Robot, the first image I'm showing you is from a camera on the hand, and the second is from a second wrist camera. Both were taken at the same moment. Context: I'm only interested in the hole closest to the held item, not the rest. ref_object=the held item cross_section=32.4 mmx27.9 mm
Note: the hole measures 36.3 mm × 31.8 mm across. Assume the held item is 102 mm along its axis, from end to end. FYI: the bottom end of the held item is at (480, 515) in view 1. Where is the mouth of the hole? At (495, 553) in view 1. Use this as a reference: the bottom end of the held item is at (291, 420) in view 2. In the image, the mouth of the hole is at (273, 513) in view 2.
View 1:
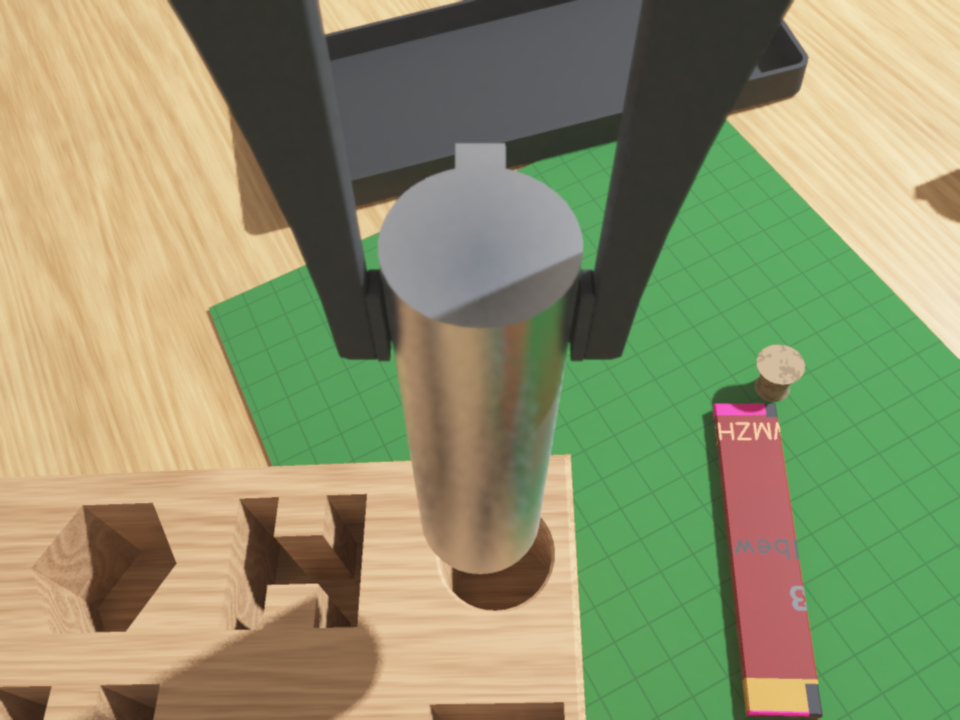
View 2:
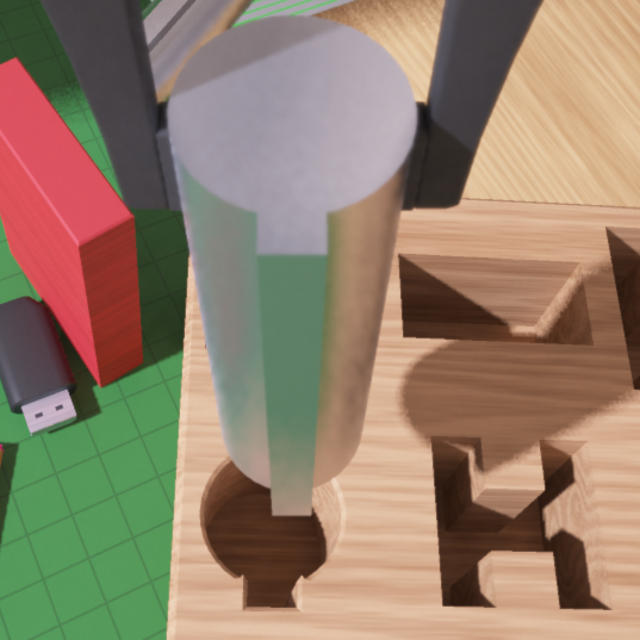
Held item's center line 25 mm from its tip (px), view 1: (480, 472)
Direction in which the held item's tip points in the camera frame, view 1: [0.00, 0.52, 0.86]
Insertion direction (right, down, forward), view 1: [0.10, 0.52, 0.85]
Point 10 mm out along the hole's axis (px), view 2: (277, 501)
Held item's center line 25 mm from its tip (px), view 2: (291, 371)
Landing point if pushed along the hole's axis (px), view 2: (272, 485)
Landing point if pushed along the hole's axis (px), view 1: (496, 575)
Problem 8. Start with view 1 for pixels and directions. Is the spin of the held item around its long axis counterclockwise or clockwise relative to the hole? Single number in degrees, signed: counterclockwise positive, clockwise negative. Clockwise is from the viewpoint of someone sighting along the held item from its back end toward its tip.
0
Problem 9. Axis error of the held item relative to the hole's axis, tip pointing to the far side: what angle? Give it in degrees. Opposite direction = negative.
+2
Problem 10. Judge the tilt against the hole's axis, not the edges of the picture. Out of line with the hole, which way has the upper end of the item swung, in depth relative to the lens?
Toward the lens
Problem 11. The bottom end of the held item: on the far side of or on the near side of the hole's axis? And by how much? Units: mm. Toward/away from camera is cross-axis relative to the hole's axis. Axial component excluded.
6.2 mm to the near side
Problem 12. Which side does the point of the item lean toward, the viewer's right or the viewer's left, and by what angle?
The viewer's left, 5°
